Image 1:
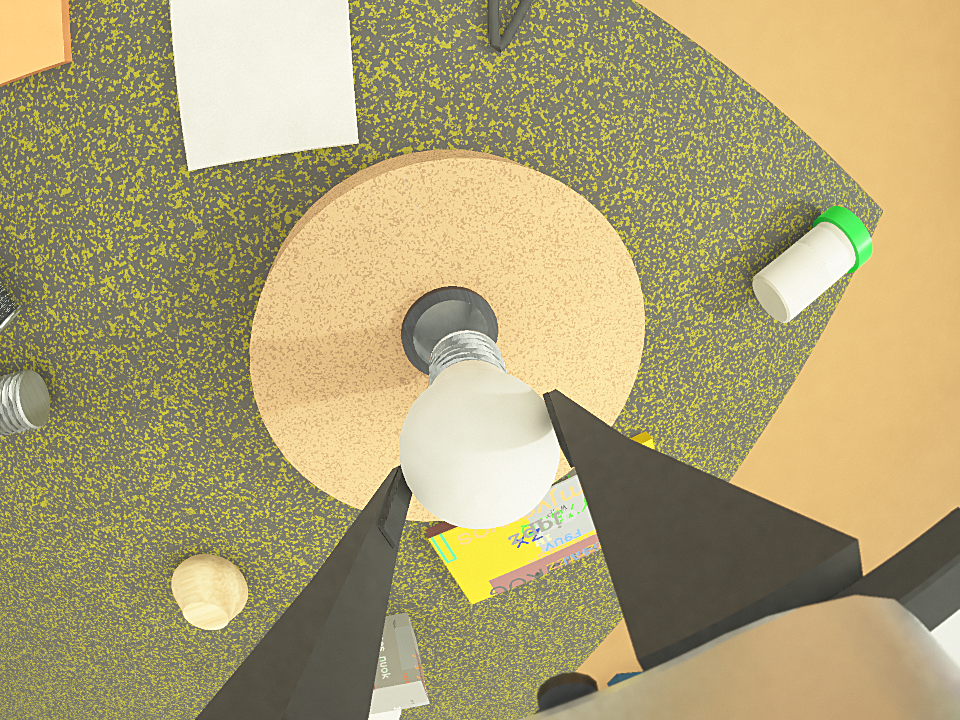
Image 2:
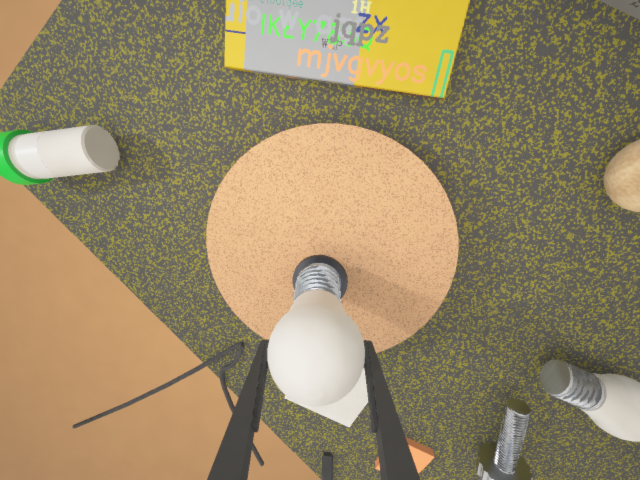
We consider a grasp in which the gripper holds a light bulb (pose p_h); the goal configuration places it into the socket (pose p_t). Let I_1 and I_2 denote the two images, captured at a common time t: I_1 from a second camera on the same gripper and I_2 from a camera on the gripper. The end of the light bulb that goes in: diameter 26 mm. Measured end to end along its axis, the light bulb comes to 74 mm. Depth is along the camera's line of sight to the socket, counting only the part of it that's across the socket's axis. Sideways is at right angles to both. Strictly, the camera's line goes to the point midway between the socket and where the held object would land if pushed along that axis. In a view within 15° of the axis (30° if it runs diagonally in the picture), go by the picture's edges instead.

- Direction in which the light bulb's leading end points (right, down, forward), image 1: [-0.09, -0.42, 0.90]
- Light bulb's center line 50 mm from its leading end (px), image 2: (316, 346)
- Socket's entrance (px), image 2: (319, 282)
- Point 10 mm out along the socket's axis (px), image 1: (456, 347)
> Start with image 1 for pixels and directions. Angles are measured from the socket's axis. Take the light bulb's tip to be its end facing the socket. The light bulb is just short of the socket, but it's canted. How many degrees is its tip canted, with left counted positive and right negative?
-7°
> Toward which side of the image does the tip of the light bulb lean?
Right
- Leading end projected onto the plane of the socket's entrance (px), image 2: (319, 273)
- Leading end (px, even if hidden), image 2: (317, 282)
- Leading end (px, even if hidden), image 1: (465, 362)
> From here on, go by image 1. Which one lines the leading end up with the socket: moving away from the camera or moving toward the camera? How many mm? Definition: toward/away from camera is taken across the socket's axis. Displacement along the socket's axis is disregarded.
Toward, 6 mm
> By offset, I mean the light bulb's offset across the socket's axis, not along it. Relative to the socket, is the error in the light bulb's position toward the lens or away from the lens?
Away from the lens
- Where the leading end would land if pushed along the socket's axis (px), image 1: (458, 348)
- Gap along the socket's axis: 11 mm
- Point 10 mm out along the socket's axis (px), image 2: (317, 290)
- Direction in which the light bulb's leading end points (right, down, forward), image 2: [0.00, -0.44, 0.90]
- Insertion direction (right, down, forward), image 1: [-0.24, -0.46, 0.86]
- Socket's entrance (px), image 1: (450, 335)
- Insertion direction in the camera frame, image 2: [0.11, -0.33, 0.94]
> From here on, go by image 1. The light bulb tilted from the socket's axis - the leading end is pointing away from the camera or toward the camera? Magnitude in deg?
Away, 6°
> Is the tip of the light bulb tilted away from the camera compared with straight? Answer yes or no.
yes
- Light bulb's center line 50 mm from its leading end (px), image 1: (478, 442)
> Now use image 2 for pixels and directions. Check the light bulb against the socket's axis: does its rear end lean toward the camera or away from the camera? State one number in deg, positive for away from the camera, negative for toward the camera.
5
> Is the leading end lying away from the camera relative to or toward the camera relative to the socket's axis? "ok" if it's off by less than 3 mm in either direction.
Toward
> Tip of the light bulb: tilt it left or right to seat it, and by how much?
Right by 7°
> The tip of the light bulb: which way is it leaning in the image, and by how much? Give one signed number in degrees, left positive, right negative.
7°
